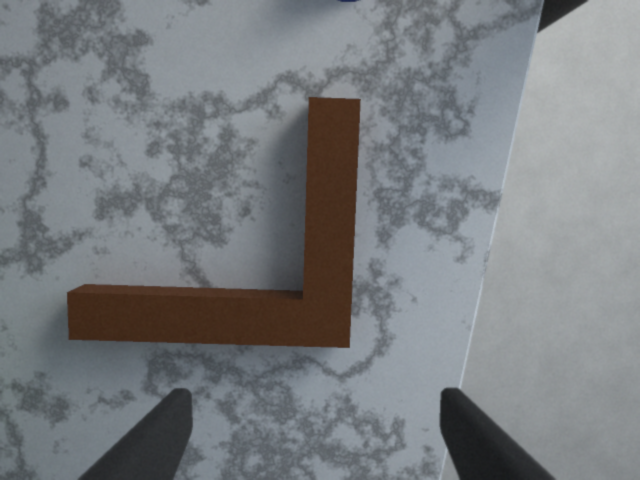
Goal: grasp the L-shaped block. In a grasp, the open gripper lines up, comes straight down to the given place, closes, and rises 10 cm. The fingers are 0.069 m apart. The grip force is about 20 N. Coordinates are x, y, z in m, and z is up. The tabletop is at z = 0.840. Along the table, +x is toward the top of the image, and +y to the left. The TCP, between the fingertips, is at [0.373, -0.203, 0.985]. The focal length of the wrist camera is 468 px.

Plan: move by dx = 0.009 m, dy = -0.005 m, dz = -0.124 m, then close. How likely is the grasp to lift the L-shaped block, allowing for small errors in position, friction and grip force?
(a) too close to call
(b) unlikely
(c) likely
a
